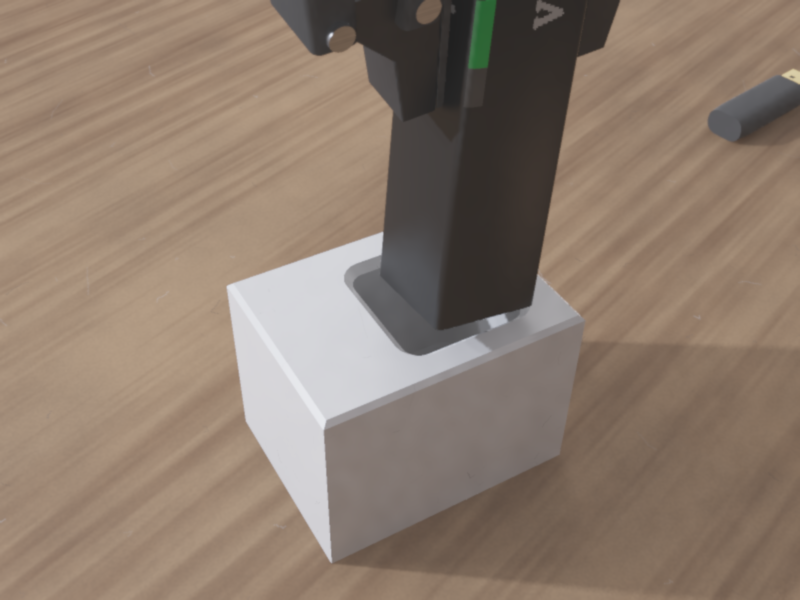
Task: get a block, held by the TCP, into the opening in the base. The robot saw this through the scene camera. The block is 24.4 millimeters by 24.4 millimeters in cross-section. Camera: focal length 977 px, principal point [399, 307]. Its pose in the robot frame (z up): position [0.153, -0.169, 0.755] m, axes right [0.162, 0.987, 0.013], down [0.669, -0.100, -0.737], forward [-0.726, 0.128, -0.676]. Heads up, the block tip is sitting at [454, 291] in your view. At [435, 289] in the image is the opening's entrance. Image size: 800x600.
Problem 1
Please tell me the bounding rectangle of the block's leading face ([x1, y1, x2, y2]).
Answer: [380, 255, 531, 331]

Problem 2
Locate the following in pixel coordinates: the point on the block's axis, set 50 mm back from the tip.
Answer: [484, 61]

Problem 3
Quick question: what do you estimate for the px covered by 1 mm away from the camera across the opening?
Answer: 3.1

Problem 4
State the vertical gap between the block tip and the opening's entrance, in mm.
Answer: 3.0 mm

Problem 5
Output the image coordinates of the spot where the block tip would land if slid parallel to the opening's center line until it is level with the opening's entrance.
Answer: [454, 301]

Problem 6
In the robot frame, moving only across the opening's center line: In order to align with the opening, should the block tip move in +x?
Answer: No

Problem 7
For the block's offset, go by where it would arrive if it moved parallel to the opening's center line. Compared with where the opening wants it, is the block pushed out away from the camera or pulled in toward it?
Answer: Pulled in

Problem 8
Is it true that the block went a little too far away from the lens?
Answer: No

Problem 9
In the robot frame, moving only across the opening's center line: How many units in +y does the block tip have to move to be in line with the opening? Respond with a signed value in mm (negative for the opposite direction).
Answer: -3.1

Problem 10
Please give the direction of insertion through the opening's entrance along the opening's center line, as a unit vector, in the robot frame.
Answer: [0.00, 0.00, -1.00]

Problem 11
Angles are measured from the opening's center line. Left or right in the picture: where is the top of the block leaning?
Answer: Right

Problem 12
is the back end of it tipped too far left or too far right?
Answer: right

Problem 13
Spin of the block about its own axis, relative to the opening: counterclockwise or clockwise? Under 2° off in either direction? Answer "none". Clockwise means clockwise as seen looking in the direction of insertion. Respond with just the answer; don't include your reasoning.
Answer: none

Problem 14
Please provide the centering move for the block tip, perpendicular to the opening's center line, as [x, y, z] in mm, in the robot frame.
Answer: [-4.3, -3.1, 0.0]

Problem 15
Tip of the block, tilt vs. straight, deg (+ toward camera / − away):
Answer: 10°

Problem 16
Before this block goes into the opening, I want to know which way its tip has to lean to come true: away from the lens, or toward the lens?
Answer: Away from the lens
